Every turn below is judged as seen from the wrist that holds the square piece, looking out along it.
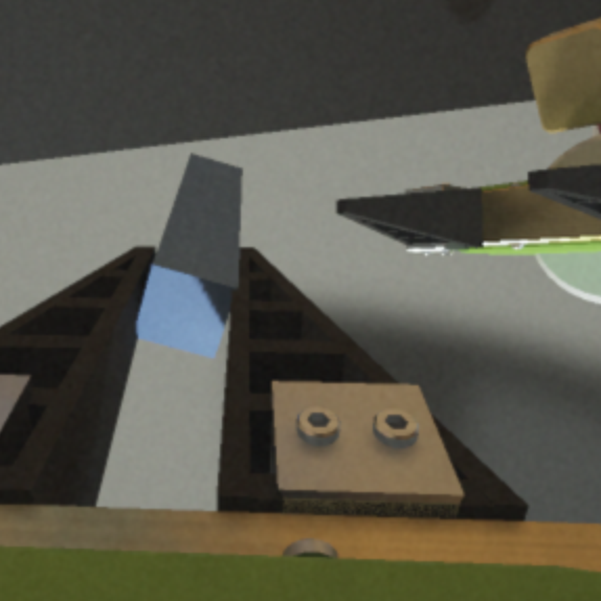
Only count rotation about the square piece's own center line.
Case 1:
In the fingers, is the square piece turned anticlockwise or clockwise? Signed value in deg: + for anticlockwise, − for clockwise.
-16.3
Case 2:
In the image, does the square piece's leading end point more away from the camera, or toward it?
away
